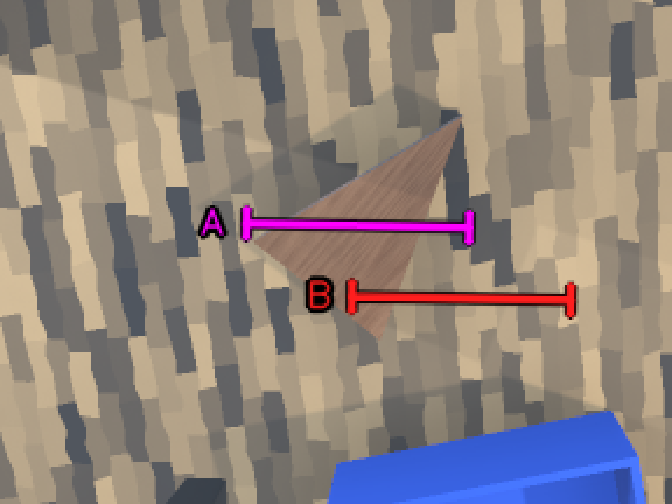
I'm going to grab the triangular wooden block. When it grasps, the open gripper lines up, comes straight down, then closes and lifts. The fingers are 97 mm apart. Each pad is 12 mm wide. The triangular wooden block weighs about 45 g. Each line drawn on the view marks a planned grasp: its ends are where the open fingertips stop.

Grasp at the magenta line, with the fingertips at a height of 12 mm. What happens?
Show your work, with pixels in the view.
Open fingertips: [246, 223] and [469, 227]
Way in: clear.
The fingers overlap it by 10 mm from their tips.
Width at the pads: 45 mm
Once gripped, the pads press on it about 20° from head-on.
Weight: about 45 g
Center of mass: [366, 230], 11 mm horizontally from the middle of where it's gripped
The pads can hold that.
Answer: It's held firmly, and lifts cleanly.
